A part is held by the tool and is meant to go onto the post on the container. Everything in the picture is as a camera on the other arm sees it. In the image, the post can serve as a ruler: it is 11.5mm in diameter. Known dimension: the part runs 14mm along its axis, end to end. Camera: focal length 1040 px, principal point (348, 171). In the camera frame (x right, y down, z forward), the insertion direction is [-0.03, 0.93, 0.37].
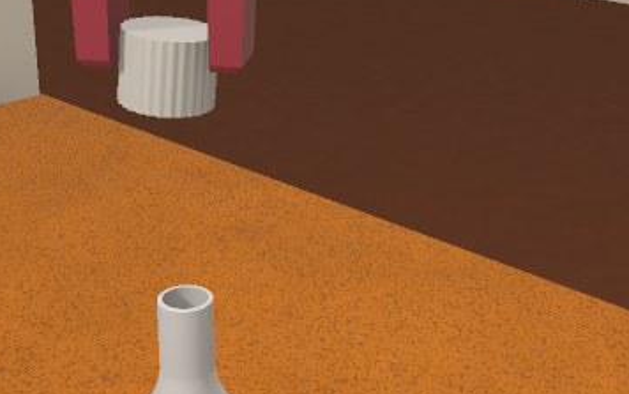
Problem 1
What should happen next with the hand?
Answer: Swing the part's tail end 5° left, pivoting on its leading end. Move the part 2.4 mm right. Then guide it straight on.
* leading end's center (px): (166, 101)
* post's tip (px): (185, 297)
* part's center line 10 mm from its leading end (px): (169, 50)
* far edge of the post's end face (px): (184, 284)
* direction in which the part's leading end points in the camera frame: [-0.11, 0.92, 0.37]
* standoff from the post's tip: 41.8 mm
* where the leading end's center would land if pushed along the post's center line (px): (173, 297)
